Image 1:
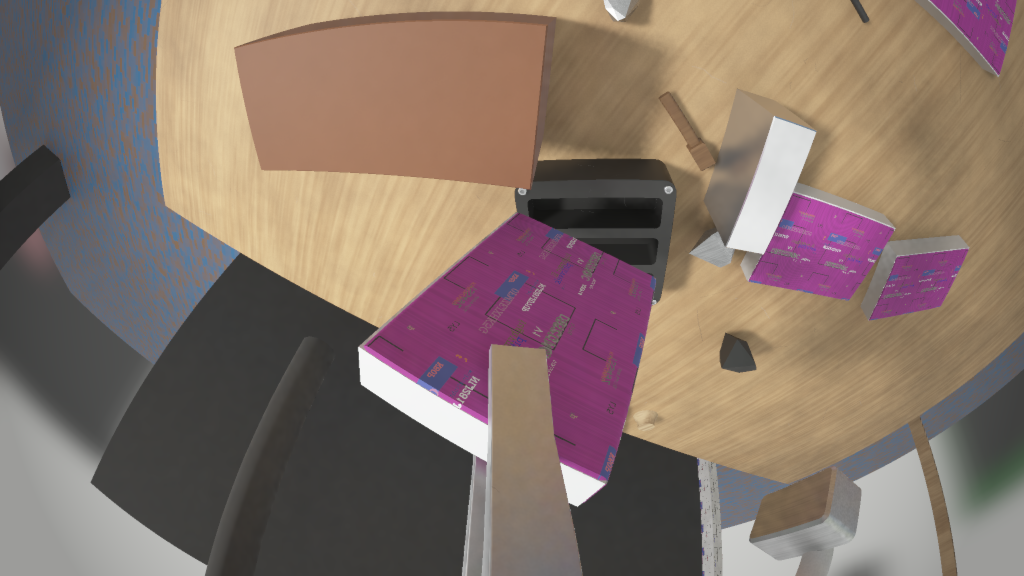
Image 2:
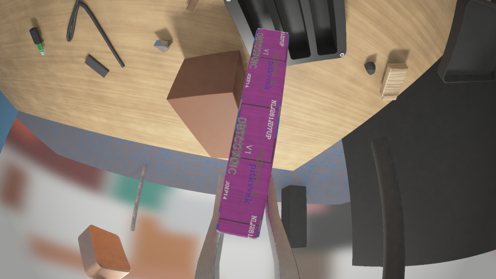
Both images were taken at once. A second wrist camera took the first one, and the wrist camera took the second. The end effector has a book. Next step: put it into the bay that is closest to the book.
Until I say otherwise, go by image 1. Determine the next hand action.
Swing the book's tail end 14 degrees to the right and 13 degrees further from the camera, pivoting on its leading end. Roll it 21 degrees anticlockwise, as seen from its tail end. Shift the book 8.9 mm to the right and 1.9 mm nearer to the camera. Then push it straight in.
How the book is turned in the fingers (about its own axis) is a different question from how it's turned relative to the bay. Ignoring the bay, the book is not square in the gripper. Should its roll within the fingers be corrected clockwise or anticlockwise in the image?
Clockwise
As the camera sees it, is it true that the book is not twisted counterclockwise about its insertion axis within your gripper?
No
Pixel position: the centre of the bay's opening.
[595, 213]
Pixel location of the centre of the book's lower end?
[579, 259]
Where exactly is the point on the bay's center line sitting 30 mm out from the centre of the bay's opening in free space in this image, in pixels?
[596, 243]
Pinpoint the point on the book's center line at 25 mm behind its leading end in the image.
[566, 282]
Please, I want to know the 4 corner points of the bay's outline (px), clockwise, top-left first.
[526, 199], [663, 198], [660, 228], [530, 229]
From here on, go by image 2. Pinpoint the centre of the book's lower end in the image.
[269, 64]
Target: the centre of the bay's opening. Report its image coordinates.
[263, 32]
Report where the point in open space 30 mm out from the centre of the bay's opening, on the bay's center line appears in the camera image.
[263, 48]
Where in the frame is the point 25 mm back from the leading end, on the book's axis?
[264, 91]
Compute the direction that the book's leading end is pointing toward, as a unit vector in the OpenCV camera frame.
[0.18, -0.96, 0.19]
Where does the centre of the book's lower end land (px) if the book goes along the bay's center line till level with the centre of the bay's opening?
[268, 39]
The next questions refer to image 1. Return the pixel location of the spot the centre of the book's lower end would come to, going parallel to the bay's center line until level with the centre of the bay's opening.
[580, 216]
